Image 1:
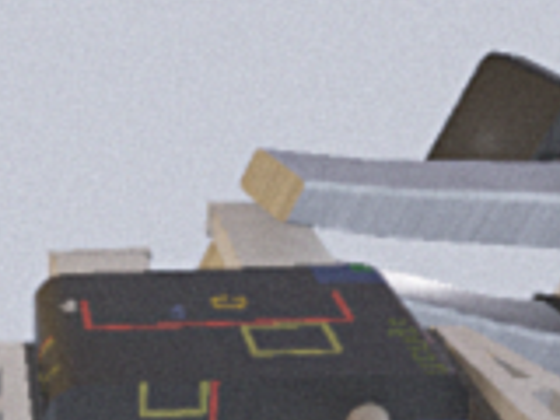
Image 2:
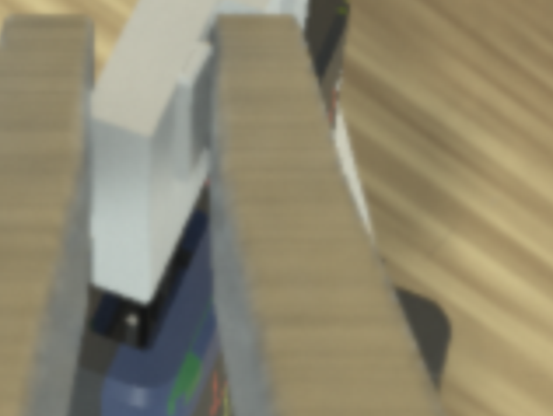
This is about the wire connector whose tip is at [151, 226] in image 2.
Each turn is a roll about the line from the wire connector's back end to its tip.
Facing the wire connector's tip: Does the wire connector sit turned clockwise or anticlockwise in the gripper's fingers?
Anticlockwise

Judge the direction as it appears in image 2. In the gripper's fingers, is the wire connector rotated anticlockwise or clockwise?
Clockwise

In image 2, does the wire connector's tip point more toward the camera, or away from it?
Away
